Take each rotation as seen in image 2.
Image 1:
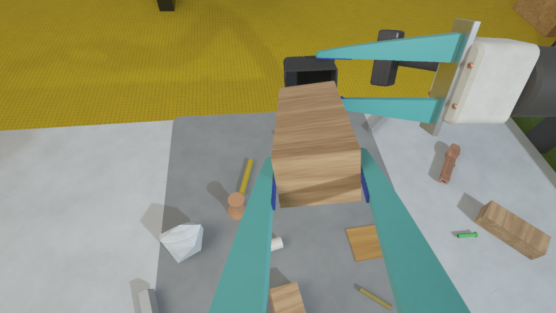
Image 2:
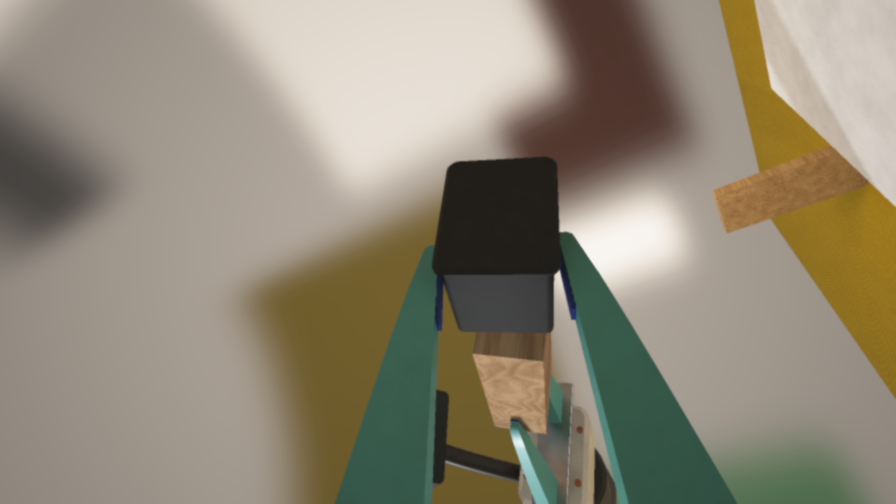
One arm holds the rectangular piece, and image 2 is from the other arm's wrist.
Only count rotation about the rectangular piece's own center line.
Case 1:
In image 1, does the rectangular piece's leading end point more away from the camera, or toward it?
away
